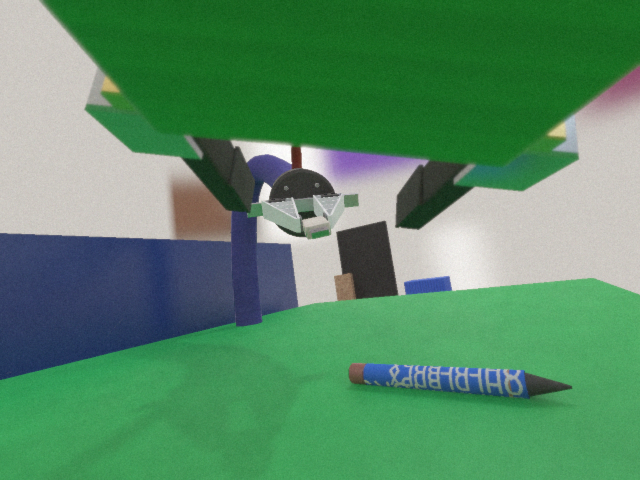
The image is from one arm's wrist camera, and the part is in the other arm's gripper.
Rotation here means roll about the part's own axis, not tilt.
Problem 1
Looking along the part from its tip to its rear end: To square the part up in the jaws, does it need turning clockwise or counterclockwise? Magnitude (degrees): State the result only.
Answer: Clockwise, 7°

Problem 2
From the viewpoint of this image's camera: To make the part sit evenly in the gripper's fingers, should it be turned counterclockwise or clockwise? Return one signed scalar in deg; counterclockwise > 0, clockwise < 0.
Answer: -7
